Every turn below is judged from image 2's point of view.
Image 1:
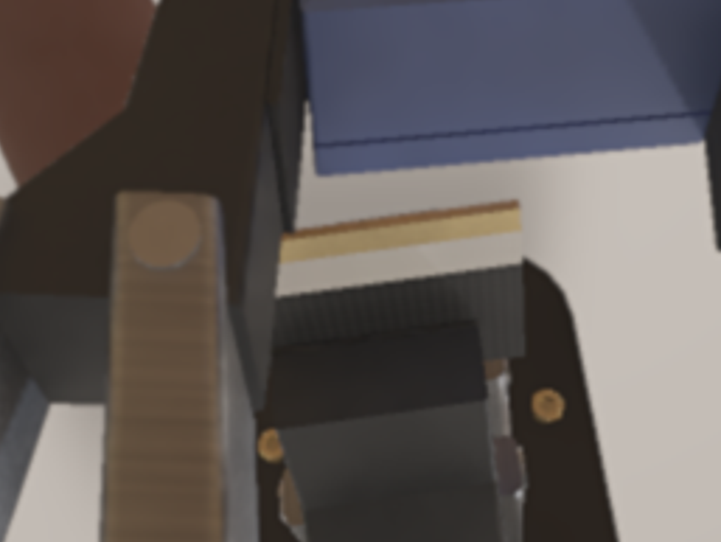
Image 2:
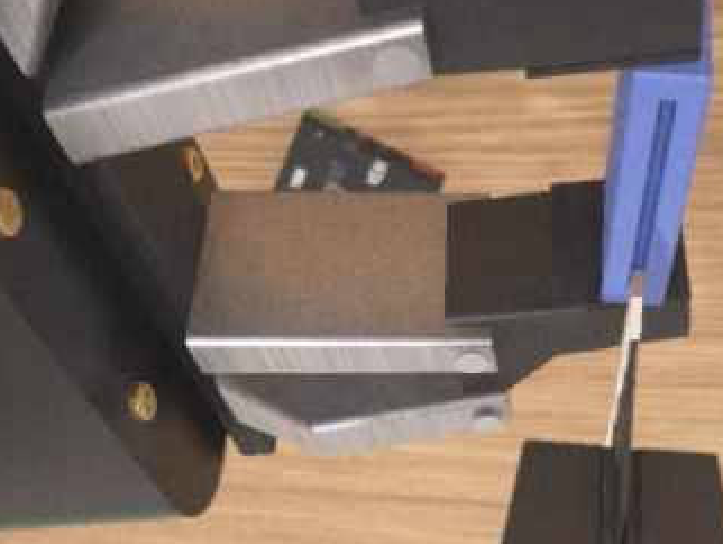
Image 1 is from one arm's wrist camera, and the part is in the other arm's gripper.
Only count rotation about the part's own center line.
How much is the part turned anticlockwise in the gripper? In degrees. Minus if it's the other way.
0
